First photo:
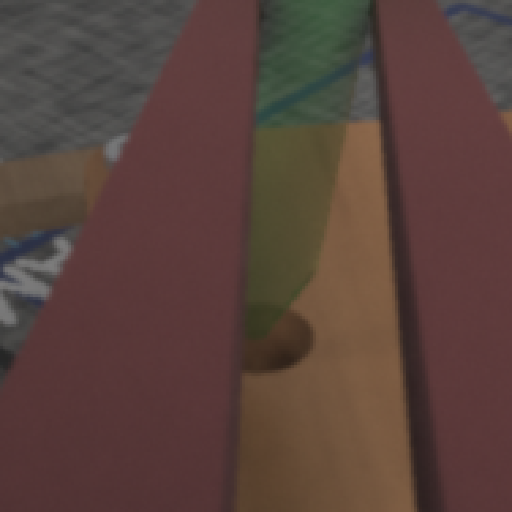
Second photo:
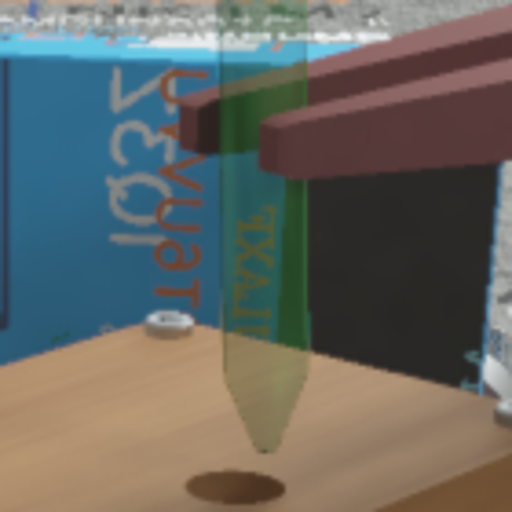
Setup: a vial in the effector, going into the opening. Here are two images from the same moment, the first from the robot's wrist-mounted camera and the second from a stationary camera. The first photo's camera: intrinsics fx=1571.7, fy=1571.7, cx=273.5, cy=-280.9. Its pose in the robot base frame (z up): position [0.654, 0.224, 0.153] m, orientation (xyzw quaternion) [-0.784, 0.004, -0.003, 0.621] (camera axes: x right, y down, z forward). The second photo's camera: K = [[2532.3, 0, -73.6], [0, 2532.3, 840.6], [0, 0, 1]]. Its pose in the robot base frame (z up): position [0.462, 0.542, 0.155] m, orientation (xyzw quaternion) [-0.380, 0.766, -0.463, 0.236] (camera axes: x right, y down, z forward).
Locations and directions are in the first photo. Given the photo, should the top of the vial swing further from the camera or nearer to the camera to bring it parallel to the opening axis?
Further
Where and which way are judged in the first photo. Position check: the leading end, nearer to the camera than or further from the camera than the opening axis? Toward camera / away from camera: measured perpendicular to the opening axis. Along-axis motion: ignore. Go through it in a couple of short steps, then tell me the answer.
The first photo: leading end at (252,331), opening at (256,337)
The second photo: leading end at (266,450), opening at (234,487)
Let g be the gap along the axis, d the offset away from the first photo's camera, and s the offset to the right in the first photo
s ≈ -0.4 mm
In the first photo it looks 0.5 mm out along the axis: 0.82 g + 0.57 d = 0.5
In the second photo it looks 4.1 mm out along the axis: 0.94 g - 0.23 d + 0.24 s = 4.1
Solving: g = 3.5 mm, d = -4.1 mm
So: Nearer
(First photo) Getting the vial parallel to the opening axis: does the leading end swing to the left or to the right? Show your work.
Leading end at (252,331)
30 mm back along its center line: (308,47)
If it were straight, that would be at (252,31)
The difference has a component of 56.4 px to the right
At about 11.4 px/mm, that's 56.4 / 11.4 = 4.9 mm
Its top leans asin(4.9 / 30) = 9° that way, so its leading end points to the left
So: Right
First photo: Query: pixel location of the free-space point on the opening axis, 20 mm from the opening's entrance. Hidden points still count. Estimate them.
(256,147)
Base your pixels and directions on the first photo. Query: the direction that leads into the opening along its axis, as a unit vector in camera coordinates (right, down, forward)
[0.00, 0.97, 0.23]
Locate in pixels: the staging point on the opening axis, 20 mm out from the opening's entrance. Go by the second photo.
(243,307)
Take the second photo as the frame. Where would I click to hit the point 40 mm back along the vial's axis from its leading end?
(262,70)
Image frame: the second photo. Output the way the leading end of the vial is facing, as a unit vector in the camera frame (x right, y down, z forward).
[0.05, 0.95, 0.29]
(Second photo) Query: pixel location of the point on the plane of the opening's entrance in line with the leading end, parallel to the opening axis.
(264,480)
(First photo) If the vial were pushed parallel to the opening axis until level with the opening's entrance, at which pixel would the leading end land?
(253,364)
